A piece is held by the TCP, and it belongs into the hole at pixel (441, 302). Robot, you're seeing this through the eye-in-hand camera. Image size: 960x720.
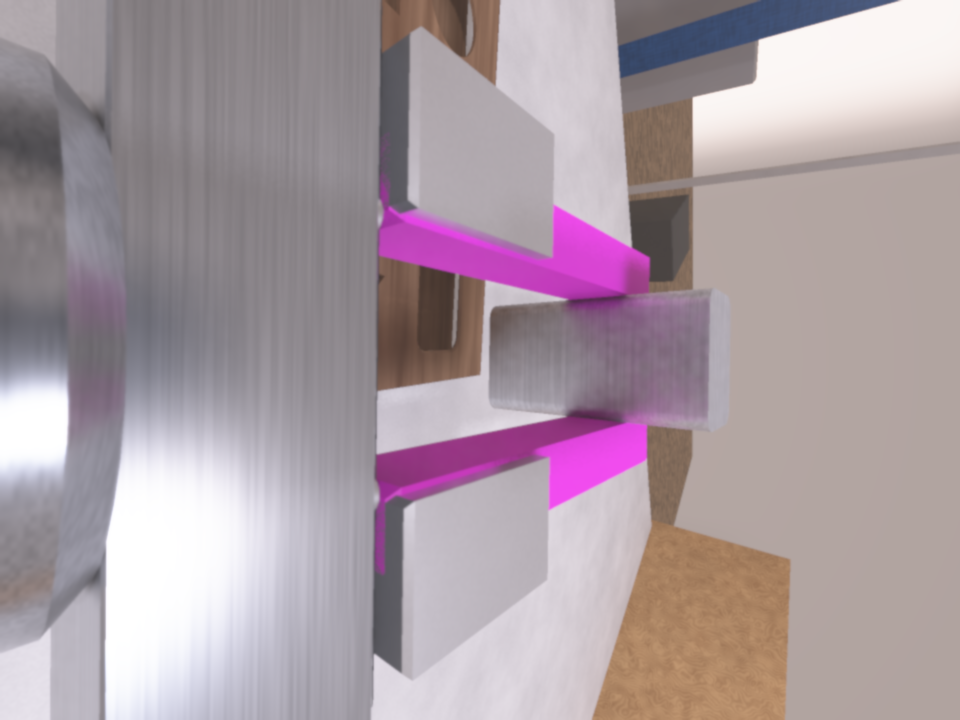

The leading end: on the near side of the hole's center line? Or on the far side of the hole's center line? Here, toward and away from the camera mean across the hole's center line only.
Near side
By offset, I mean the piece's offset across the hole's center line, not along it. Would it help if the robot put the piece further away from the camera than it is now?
Yes
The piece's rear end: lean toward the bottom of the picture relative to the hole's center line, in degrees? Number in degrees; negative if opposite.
-4
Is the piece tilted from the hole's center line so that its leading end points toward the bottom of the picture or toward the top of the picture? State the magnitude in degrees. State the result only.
4 deg down
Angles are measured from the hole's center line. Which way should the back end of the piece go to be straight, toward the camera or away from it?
Away from the camera, by 11°.
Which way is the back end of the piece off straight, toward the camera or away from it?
Toward the camera, by 11°.
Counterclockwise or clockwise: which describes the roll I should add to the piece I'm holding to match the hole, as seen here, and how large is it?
Counterclockwise, 2°.
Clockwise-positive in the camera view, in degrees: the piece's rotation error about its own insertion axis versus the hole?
2°
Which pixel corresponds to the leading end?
(511, 357)
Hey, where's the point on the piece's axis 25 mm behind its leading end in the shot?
(573, 358)
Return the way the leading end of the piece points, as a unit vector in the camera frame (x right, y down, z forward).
[-0.77, -0.01, 0.64]
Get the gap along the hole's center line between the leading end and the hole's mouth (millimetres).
33.7
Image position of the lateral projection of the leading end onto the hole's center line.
(517, 304)
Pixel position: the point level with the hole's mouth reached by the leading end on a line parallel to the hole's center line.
(436, 350)
